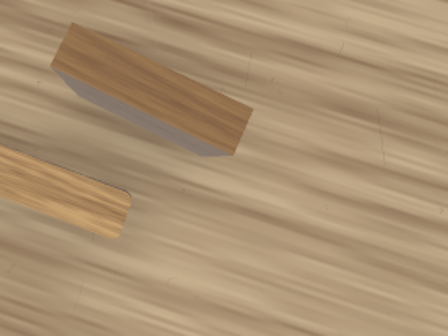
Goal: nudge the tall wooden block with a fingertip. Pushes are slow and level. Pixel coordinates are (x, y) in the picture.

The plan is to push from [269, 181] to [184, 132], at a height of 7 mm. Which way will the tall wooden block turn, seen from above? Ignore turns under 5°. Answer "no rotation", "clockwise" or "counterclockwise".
no rotation
